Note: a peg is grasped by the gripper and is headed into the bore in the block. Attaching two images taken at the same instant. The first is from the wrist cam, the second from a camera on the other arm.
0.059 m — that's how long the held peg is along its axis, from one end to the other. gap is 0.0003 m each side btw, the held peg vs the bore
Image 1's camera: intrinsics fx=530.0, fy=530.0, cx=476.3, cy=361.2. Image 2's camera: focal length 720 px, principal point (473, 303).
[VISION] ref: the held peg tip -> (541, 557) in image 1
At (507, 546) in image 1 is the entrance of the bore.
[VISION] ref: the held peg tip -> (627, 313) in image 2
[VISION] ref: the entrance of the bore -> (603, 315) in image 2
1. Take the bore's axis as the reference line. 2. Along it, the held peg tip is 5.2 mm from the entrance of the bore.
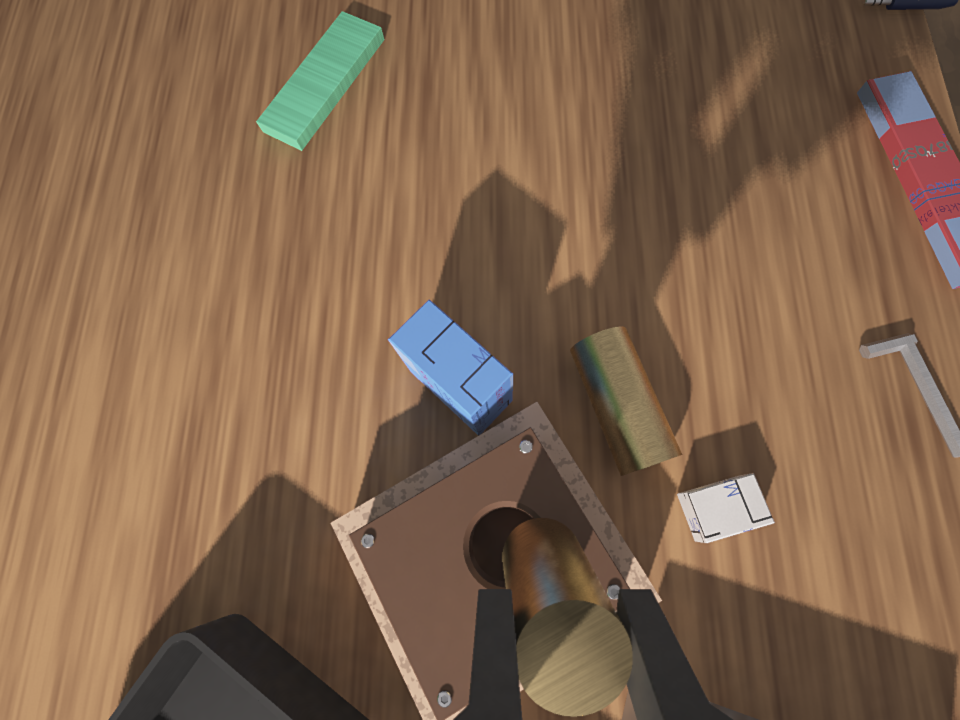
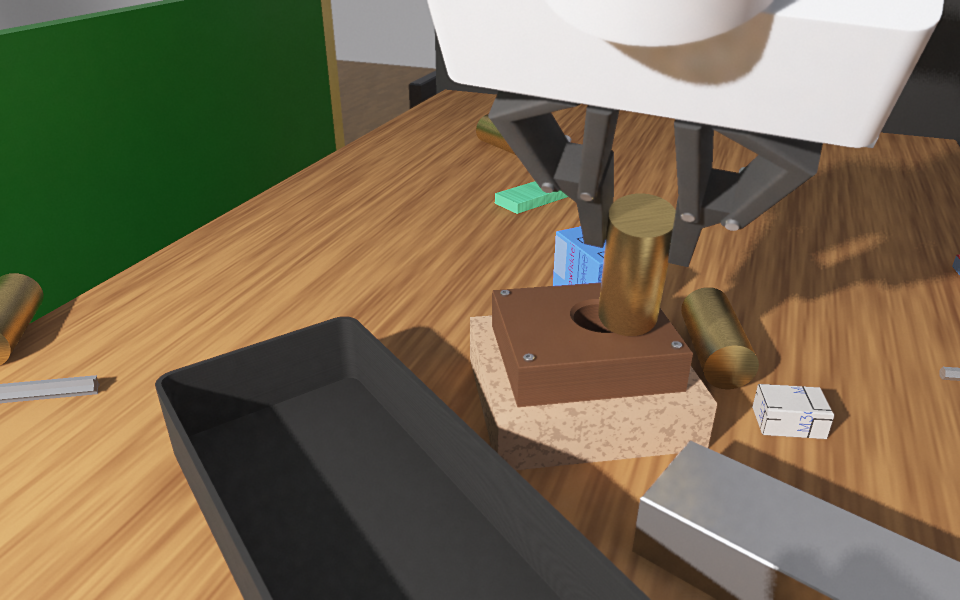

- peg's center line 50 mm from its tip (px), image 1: (566, 636)
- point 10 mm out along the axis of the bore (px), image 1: (506, 548)
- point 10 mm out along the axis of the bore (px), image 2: (604, 296)
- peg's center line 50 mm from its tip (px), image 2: (640, 232)
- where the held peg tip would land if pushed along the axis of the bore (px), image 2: (626, 323)
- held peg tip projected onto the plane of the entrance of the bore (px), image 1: (541, 555)

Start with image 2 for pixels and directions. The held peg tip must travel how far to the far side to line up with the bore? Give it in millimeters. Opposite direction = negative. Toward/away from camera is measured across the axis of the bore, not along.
4.8

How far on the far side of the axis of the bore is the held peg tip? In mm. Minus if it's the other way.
-4.8

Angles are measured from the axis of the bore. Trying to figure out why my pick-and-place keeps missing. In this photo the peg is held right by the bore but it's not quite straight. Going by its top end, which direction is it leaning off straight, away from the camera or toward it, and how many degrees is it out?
Toward the camera, 17.5°

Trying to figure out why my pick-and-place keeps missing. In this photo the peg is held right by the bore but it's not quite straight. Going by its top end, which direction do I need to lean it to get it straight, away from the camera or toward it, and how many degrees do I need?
Away from the camera, 17.5°
